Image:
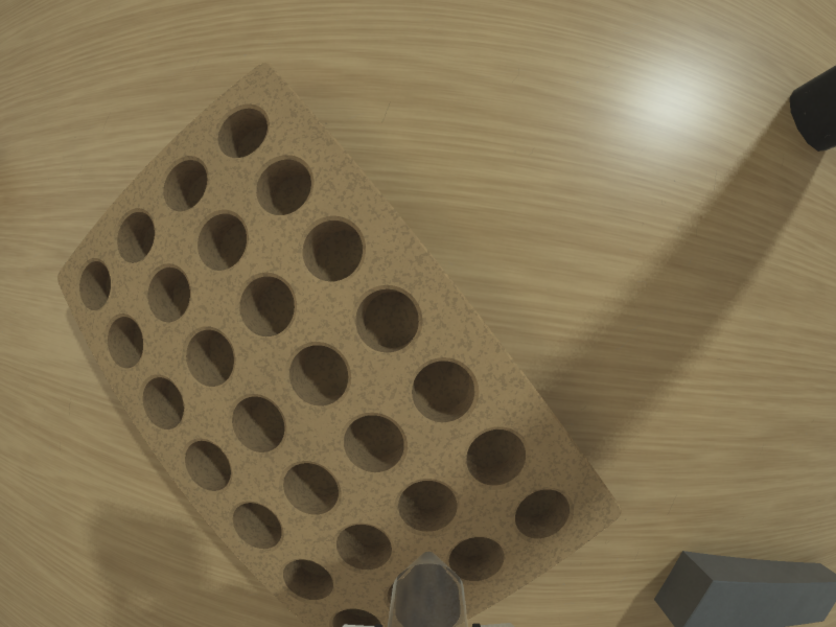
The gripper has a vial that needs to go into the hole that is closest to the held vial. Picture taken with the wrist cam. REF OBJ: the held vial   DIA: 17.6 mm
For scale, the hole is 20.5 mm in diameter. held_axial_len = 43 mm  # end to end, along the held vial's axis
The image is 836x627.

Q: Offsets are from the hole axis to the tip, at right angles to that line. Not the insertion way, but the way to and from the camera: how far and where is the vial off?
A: 1 mm too far from the camera

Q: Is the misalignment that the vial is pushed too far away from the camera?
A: Yes
